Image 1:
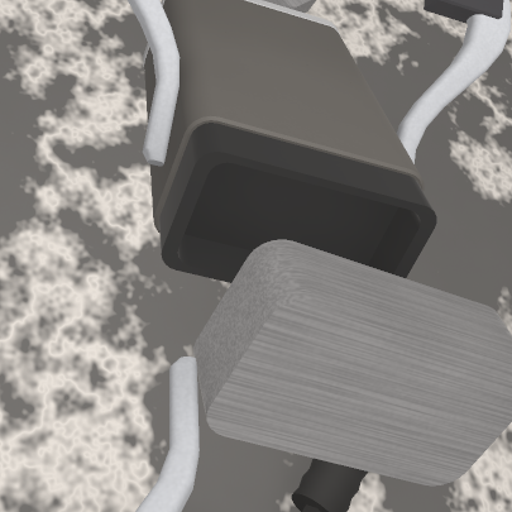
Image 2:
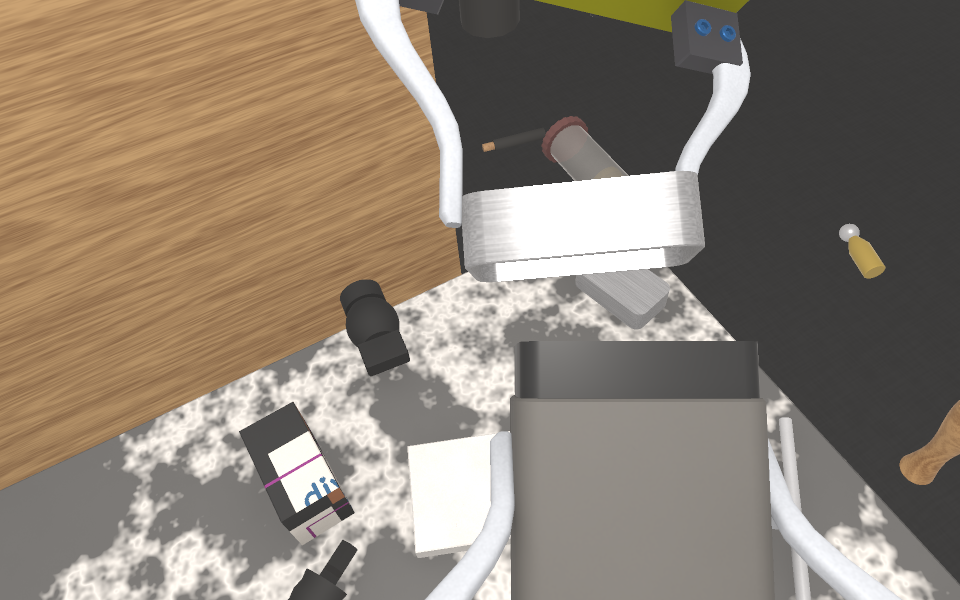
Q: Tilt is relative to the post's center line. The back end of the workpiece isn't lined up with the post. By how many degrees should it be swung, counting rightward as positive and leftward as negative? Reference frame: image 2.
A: +4.0°
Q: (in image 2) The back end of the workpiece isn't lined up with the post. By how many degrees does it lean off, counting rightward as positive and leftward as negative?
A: -4.0°
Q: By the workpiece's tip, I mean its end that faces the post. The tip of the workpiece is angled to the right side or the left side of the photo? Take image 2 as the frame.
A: It is angled to the right side.
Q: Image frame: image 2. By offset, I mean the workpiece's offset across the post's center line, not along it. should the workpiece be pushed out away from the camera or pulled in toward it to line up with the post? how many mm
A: pulled in toward the camera, 5 mm
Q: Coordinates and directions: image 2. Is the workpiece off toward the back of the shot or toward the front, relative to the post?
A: Toward the back
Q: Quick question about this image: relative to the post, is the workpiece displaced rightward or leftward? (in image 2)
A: It's displaced leftward.
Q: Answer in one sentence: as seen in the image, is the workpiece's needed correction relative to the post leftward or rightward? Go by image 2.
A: Its needed correction is rightward.
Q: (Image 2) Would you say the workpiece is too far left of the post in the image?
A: Yes
